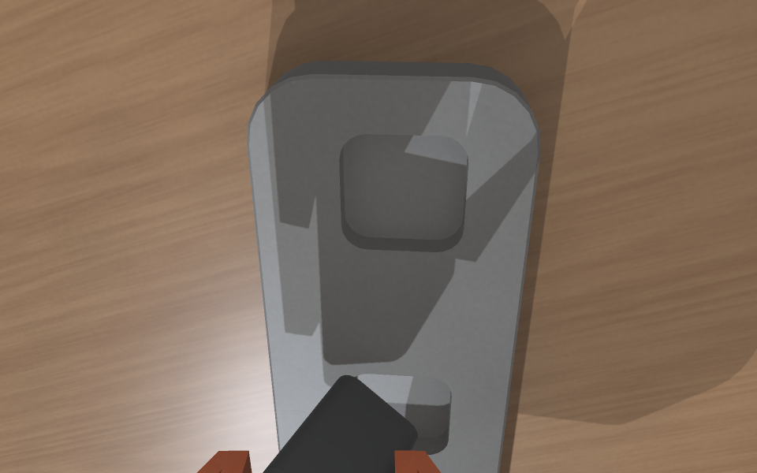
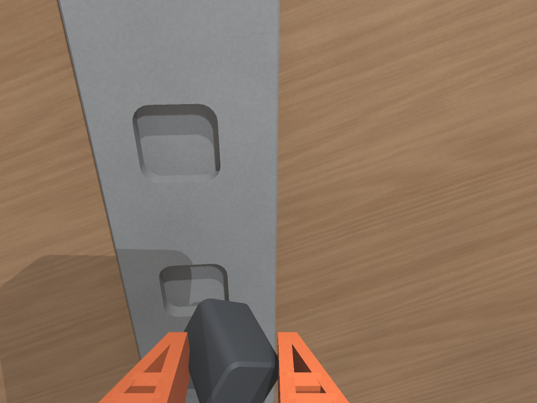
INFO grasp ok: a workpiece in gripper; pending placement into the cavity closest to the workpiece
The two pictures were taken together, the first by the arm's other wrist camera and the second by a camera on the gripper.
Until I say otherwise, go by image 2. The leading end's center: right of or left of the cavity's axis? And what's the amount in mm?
right, 6.0 mm
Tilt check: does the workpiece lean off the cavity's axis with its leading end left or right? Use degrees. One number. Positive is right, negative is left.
-20
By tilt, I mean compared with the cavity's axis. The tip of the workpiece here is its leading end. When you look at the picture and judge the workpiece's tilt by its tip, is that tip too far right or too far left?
The tip is too far left.
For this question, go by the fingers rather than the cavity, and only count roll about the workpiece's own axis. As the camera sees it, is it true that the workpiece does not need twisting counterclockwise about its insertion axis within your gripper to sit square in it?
No
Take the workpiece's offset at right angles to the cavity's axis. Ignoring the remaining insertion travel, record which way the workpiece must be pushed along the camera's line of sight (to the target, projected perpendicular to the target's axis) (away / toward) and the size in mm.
Toward, 4.1 mm
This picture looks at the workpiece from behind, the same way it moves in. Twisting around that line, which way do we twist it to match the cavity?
Counterclockwise.
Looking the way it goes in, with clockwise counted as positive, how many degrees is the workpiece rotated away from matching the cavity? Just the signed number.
+31
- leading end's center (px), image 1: [364, 423]
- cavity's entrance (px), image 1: [398, 415]
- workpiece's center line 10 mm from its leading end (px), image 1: [335, 465]
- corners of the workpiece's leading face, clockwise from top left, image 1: [349, 371], [420, 430], [377, 471], [313, 416]
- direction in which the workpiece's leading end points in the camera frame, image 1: [0.42, -0.41, 0.81]
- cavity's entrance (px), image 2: [195, 291]
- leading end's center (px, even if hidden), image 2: [214, 322]
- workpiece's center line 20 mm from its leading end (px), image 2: [241, 383]
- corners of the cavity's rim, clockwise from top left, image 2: [157, 266], [226, 263], [229, 313], [165, 317]
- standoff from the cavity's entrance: 7.3 mm
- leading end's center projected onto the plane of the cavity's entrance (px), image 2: [215, 303]
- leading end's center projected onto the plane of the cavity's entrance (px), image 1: [368, 393]
